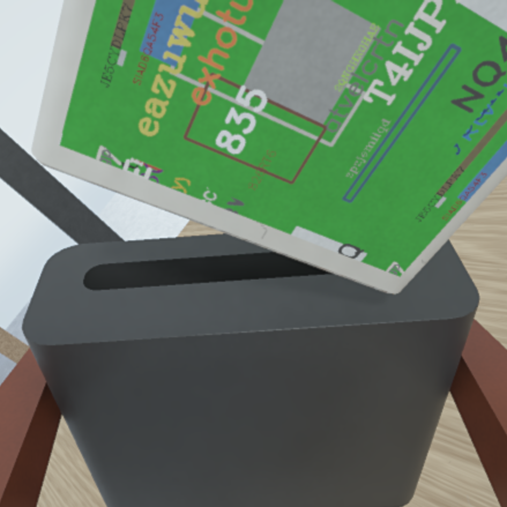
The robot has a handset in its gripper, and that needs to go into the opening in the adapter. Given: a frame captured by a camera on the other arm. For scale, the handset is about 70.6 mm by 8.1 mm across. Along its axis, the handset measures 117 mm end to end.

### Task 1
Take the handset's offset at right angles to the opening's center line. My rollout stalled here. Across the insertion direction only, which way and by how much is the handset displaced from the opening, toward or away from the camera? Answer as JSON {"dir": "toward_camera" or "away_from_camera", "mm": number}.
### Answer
{"dir": "toward_camera", "mm": 18.2}
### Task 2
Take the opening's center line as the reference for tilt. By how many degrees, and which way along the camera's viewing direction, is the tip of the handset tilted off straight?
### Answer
2° away from the camera
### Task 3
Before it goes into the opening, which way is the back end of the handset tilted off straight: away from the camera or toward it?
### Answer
The back end is tilted 2° toward the camera.
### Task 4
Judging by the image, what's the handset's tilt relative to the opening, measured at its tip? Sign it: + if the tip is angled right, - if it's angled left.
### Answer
-29°
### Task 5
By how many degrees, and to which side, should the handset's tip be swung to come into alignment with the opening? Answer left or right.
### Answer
29 degrees, right
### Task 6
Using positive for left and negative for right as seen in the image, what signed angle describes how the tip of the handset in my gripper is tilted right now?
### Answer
29°
